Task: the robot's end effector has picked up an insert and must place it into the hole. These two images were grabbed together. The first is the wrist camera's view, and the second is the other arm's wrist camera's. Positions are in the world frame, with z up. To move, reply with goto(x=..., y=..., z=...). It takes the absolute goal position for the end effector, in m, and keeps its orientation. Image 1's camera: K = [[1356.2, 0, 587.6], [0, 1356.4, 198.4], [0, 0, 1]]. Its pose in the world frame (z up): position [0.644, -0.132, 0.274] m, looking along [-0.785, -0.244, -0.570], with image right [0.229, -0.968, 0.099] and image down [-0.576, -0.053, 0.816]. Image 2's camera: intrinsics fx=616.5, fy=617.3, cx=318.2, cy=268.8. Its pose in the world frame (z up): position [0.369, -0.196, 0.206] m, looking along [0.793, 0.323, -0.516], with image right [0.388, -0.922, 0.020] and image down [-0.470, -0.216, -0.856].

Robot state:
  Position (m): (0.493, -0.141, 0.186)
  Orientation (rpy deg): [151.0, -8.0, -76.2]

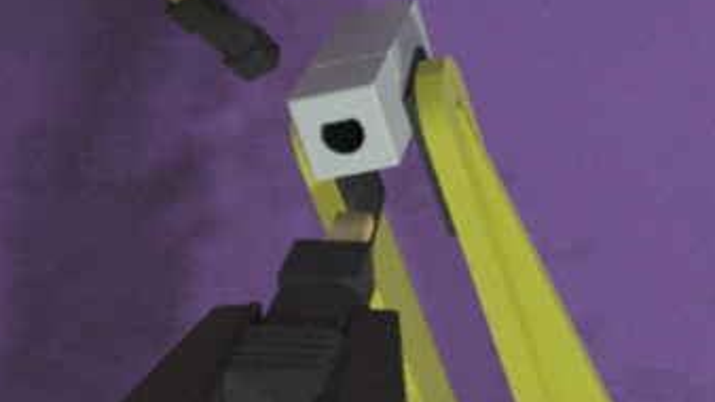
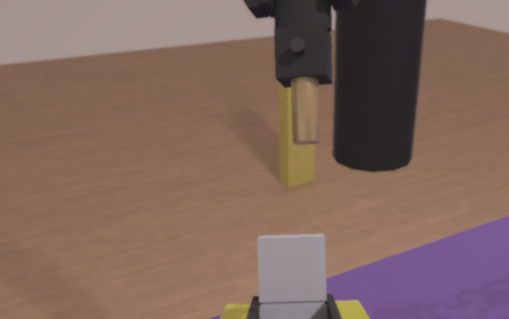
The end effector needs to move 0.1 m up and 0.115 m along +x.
goto(x=0.608, y=-0.141, z=0.286)
